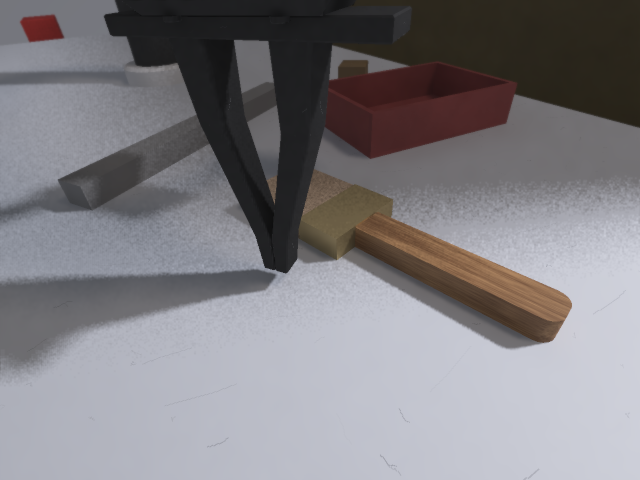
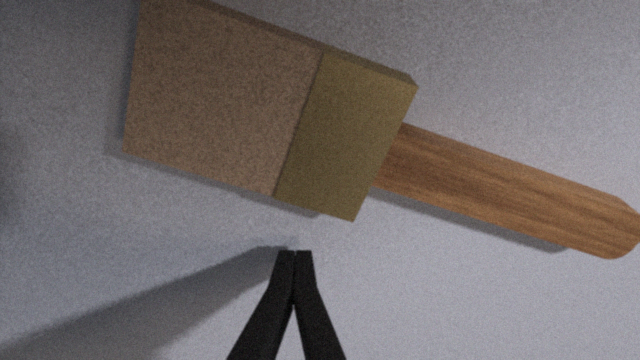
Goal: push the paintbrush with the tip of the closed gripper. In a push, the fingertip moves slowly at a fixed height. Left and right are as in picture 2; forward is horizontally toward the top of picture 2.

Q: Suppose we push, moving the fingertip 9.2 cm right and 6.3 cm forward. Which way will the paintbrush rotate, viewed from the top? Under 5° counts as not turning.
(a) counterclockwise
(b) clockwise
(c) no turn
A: a
